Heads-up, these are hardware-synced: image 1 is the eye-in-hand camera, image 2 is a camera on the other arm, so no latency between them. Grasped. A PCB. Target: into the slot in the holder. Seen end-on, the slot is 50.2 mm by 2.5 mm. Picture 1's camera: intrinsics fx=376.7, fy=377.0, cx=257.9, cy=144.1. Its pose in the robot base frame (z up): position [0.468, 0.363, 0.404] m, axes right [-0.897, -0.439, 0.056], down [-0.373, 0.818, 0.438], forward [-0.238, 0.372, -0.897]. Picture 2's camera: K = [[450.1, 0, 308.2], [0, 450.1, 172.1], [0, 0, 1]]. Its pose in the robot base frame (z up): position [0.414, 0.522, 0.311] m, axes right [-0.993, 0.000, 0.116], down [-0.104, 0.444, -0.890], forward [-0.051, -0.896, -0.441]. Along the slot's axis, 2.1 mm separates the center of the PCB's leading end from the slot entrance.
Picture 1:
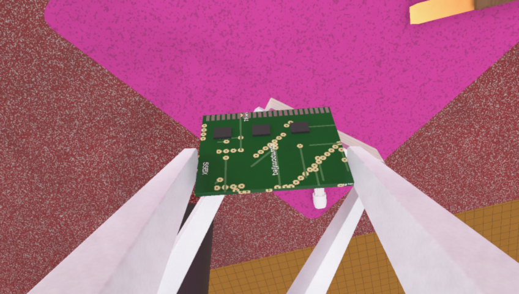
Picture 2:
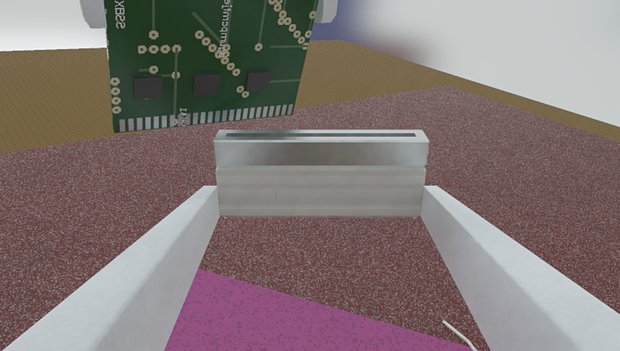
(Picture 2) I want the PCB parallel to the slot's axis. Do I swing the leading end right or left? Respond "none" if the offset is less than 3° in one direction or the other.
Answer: right
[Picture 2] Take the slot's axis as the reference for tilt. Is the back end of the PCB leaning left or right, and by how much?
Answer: Right, 11°
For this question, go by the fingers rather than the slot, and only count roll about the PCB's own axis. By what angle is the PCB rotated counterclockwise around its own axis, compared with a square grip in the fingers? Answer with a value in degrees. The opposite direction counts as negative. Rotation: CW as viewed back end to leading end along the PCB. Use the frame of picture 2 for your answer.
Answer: 2
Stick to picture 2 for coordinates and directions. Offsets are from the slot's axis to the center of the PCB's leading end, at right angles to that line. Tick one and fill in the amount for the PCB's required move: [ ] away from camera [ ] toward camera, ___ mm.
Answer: Toward camera, 7 mm
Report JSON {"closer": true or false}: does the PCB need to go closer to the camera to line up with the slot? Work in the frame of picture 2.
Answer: {"closer": true}
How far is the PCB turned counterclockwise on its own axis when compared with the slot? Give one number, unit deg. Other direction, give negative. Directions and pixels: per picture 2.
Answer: 29
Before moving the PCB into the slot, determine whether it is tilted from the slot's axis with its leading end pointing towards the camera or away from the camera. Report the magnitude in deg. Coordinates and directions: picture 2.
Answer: 15° away
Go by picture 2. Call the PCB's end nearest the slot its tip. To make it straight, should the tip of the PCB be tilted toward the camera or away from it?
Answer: The tip should be tilted 15° toward the camera.
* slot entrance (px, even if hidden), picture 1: [326, 150]
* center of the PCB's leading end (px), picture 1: [266, 112]
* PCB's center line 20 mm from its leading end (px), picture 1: [269, 145]
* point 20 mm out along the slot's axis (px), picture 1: [333, 173]
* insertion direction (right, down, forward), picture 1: [0.04, -0.39, 0.92]
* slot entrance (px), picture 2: [320, 134]
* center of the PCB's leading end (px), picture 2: [210, 122]
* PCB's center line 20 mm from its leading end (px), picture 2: [217, 54]
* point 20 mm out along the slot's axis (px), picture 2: [321, 58]
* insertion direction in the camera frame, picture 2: [0.00, 0.90, 0.44]
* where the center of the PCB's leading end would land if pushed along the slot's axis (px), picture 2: [211, 129]
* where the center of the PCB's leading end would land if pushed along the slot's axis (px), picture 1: [266, 110]
